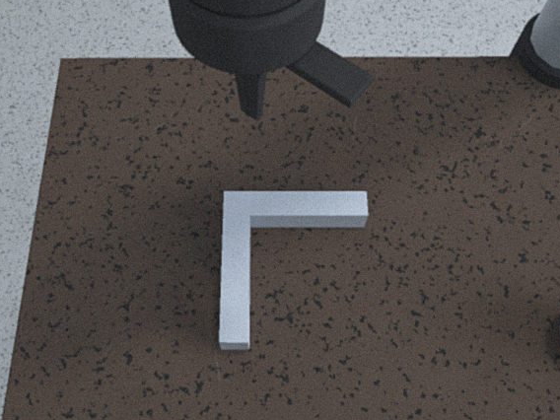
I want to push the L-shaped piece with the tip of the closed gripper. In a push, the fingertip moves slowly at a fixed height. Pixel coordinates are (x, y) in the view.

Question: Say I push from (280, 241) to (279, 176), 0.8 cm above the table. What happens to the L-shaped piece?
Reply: It slides, and turns counterclockwise by about 10° (seen from above).
